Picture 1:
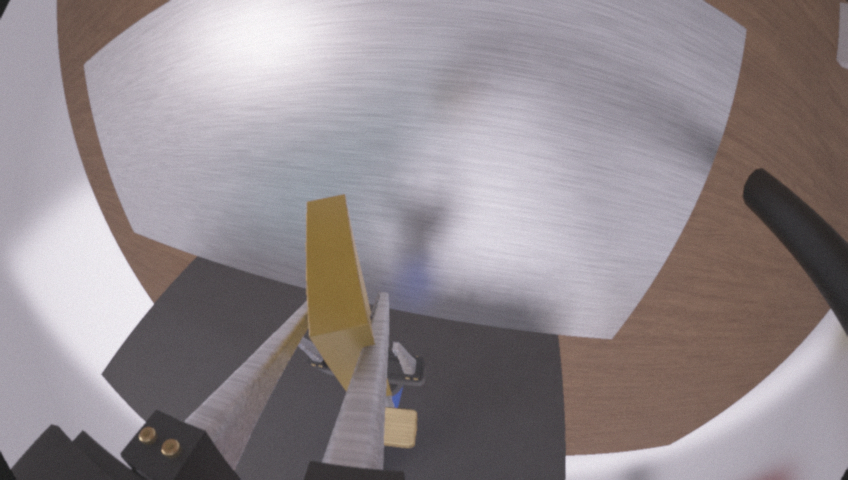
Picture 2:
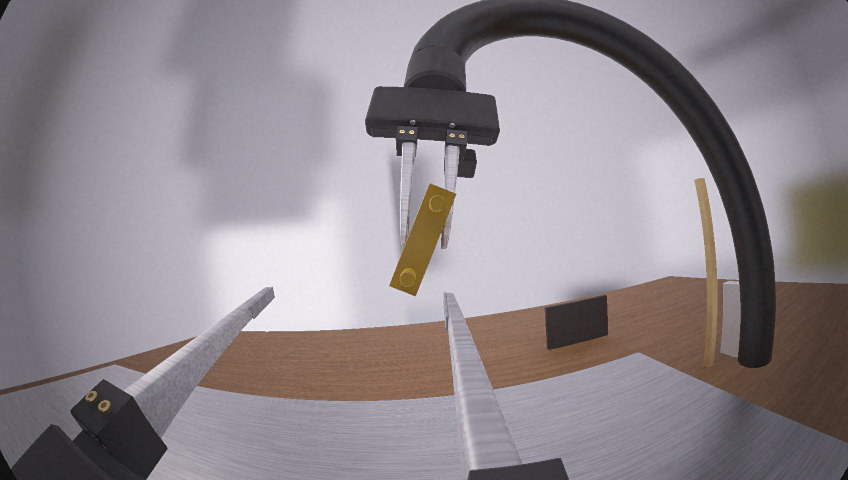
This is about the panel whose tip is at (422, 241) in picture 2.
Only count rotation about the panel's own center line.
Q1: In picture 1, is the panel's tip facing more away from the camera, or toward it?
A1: Away
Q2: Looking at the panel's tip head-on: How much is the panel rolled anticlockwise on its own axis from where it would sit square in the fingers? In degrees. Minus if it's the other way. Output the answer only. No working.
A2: -18
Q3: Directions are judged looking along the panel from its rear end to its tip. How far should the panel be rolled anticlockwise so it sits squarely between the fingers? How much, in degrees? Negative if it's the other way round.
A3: -18
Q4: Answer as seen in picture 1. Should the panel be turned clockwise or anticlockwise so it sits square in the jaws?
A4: Clockwise
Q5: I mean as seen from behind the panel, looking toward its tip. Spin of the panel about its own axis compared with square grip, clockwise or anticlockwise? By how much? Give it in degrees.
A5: Anticlockwise, 18°
